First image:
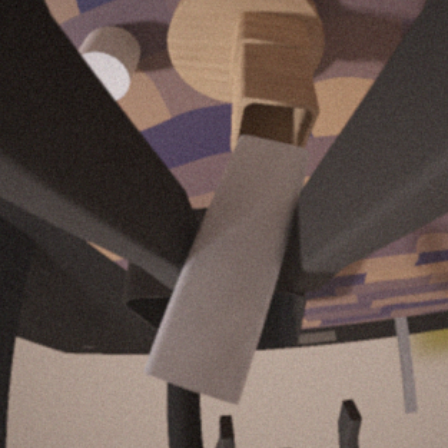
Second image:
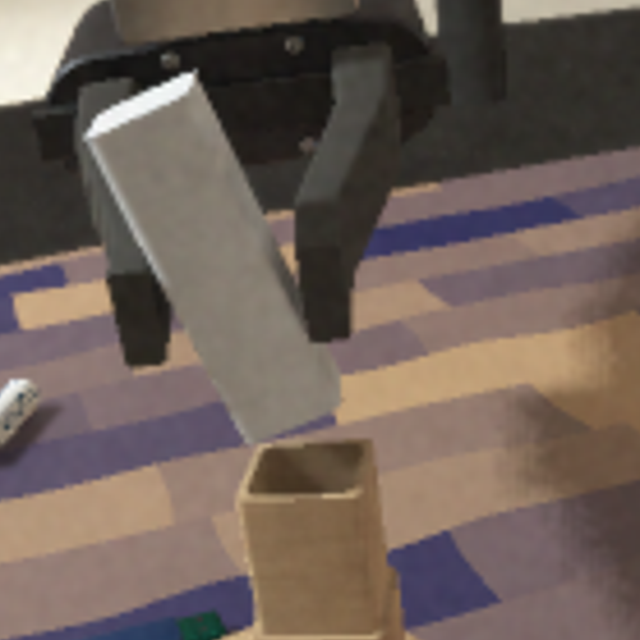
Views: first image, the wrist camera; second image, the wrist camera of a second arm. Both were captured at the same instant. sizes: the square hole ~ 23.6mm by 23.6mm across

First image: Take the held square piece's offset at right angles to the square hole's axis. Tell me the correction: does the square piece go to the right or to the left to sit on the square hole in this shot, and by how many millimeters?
To the right, 1.0 millimeters
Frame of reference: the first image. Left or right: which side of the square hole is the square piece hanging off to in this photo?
left
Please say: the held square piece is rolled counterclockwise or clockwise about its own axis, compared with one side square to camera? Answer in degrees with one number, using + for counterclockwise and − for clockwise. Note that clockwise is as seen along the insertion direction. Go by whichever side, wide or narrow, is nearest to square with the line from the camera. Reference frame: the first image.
10
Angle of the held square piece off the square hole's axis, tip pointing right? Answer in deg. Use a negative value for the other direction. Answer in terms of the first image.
18
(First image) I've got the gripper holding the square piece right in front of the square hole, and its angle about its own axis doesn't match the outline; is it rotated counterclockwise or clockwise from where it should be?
It's rotated 10° counterclockwise from where it should be.
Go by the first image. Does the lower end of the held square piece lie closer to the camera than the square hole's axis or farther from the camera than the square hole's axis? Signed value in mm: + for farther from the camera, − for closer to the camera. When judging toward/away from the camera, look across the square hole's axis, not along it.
-0.2
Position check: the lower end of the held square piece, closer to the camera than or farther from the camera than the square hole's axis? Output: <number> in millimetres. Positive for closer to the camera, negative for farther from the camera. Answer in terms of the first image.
0.2
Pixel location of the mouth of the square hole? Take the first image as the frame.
(273, 130)
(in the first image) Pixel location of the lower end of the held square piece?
(272, 164)
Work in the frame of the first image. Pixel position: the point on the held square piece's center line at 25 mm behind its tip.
(249, 229)
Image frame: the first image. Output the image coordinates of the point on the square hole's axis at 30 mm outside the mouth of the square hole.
(278, 200)
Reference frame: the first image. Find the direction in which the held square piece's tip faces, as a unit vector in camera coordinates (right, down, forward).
[0.28, -0.86, 0.41]
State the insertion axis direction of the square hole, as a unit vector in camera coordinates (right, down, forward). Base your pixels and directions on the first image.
[-0.02, -0.90, 0.44]
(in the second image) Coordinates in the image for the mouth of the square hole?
(306, 469)
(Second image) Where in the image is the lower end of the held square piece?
(292, 404)
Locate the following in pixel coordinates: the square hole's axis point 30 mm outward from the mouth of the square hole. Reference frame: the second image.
(289, 343)
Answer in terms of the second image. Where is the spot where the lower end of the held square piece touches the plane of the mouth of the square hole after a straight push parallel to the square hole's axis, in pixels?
(302, 469)
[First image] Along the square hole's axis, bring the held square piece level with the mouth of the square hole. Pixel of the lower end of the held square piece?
(270, 130)
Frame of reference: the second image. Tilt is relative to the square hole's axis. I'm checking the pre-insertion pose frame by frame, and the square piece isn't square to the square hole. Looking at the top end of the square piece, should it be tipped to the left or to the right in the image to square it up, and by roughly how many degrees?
To the right, about 18°
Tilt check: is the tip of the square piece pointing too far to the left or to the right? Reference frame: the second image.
right
